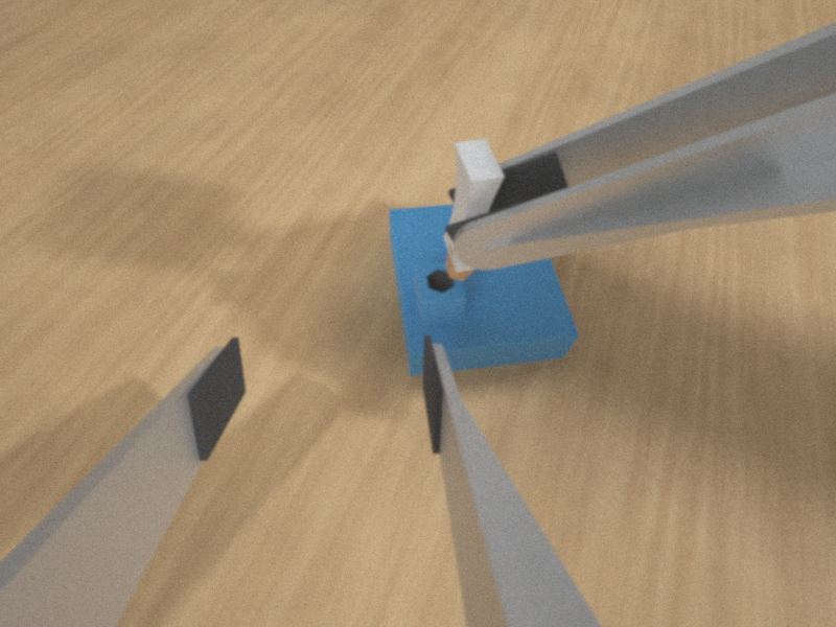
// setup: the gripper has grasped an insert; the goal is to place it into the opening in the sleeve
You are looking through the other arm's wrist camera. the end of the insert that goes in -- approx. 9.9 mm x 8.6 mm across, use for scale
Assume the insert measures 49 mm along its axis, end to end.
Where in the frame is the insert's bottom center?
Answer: [458, 271]

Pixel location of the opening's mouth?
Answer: [440, 280]

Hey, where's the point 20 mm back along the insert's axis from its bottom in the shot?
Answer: [465, 233]

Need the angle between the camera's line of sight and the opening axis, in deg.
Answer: 36

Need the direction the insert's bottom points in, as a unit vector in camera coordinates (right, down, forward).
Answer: [-0.03, 0.53, 0.85]

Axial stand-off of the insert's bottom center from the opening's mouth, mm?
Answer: 4.9 mm

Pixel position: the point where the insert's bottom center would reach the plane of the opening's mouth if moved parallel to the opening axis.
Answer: [457, 279]

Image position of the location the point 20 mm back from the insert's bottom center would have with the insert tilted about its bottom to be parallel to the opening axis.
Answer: [465, 233]

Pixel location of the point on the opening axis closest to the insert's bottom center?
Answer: [441, 272]

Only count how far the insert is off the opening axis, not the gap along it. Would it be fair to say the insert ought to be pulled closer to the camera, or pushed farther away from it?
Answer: pulled

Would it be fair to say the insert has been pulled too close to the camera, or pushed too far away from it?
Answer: pushed
